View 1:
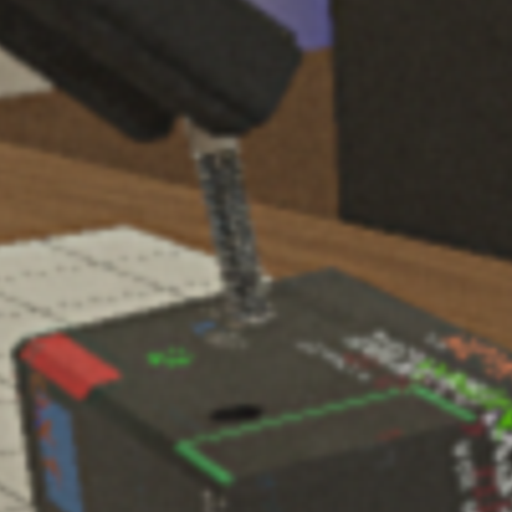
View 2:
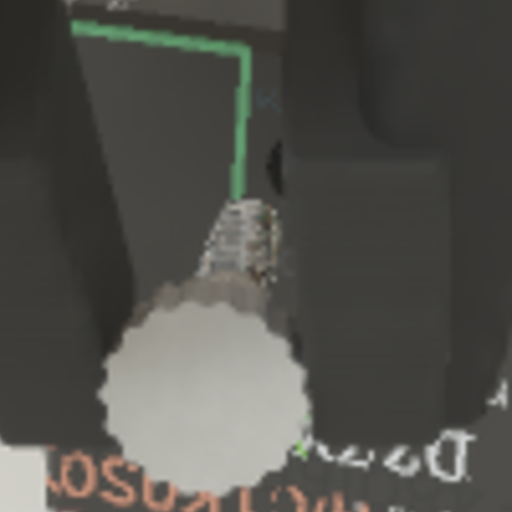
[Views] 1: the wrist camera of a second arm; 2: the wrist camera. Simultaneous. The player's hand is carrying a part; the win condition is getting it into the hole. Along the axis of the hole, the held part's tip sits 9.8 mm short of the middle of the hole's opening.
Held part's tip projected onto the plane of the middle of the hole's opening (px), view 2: (276, 194)

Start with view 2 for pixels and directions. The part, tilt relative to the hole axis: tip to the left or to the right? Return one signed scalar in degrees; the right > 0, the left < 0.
-9

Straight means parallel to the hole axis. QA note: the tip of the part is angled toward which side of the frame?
Left
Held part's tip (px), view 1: (250, 320)
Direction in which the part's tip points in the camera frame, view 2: [0.00, -0.43, 0.90]

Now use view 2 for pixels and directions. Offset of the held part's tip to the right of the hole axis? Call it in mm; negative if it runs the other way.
-2.3
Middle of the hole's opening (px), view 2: (305, 169)
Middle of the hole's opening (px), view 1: (236, 414)

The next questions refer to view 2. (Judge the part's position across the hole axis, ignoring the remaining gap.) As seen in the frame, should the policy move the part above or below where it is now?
Above
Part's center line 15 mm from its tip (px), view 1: (220, 176)
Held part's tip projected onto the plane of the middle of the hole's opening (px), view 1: (263, 414)
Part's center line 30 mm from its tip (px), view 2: (212, 371)
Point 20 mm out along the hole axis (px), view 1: (210, 224)
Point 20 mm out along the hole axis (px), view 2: (245, 244)
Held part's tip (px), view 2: (247, 230)

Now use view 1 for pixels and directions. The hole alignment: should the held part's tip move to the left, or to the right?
Left
